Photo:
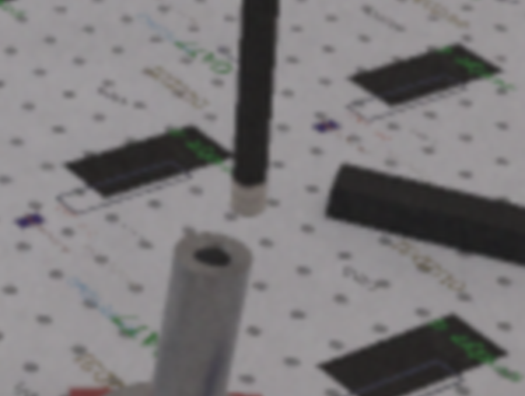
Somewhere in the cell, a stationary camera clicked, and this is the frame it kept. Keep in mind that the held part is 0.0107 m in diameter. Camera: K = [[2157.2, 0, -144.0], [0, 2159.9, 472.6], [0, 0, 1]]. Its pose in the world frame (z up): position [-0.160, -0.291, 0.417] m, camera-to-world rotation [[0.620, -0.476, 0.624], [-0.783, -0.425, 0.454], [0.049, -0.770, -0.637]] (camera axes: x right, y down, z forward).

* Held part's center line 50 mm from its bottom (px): (256, 71)
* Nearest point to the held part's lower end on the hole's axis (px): (219, 223)
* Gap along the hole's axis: 11.1 mm
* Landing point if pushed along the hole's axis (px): (241, 238)
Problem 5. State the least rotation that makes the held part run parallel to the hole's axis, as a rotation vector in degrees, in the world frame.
[2, 10, 0]
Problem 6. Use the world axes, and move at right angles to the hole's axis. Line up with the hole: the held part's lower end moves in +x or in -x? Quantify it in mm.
-x, 13.1 mm
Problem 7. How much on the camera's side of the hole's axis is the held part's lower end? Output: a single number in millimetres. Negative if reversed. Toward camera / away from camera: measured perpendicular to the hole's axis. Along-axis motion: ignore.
-10.9
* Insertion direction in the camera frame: [-0.05, 0.77, 0.64]
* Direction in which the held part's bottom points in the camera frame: [0.08, 0.69, 0.72]
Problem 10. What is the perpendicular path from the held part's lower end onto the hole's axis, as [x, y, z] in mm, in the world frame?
[-13.1, 2.2, 0.0]
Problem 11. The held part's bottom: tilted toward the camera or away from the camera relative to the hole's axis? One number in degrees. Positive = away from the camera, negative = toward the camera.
+8
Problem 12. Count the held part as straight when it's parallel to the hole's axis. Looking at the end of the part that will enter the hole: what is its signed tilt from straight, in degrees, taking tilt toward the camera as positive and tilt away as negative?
-8°
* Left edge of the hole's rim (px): (195, 250)
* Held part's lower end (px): (247, 208)
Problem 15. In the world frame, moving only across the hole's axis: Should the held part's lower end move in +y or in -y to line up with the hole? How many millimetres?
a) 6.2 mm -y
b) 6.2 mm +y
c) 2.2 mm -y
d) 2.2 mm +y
d
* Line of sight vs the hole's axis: 57 deg
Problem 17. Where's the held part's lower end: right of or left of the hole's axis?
Right
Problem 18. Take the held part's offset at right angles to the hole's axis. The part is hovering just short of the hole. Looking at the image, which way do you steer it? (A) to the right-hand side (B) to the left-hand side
B
